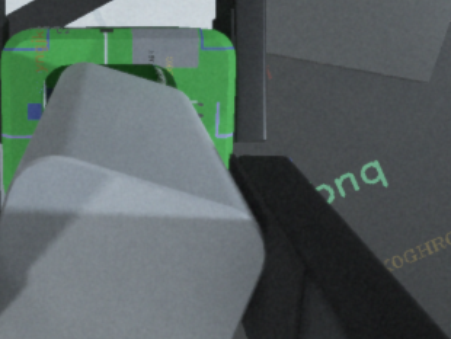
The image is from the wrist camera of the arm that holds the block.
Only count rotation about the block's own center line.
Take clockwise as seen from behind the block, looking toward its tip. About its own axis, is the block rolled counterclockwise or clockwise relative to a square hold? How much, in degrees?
Clockwise, 16.9°

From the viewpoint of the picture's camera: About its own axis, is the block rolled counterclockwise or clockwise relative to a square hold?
Clockwise
